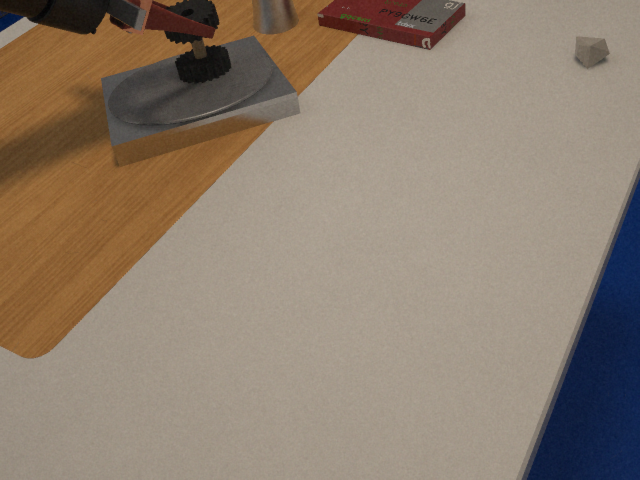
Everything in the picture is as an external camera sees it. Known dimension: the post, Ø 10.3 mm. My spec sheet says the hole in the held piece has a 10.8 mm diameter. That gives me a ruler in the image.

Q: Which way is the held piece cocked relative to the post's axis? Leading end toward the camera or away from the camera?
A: away
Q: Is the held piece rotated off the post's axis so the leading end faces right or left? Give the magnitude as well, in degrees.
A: 3° right
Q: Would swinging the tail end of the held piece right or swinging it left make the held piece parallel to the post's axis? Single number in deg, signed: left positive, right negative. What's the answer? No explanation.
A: -3
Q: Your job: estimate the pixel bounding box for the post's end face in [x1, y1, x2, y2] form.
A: [190, 37, 202, 42]
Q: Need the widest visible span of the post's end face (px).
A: 12
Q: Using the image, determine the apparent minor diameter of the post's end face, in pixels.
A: 4
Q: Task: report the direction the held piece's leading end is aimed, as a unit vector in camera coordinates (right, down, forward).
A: [0.17, 0.65, 0.74]
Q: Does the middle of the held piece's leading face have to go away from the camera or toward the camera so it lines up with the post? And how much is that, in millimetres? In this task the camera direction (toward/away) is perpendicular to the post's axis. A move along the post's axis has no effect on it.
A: Hard to tell from this view: probably between 2.0 mm toward and 9.0 mm away. I'd look again from closer, or from another side.
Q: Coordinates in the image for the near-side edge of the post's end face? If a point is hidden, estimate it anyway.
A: (197, 41)
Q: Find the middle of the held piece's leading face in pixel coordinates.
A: (192, 28)
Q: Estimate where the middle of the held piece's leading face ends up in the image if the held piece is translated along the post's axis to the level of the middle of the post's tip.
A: (196, 40)
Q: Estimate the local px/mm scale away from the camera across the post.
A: 0.4
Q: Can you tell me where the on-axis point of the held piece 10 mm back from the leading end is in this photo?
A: (188, 17)
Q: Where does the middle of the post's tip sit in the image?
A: (196, 39)
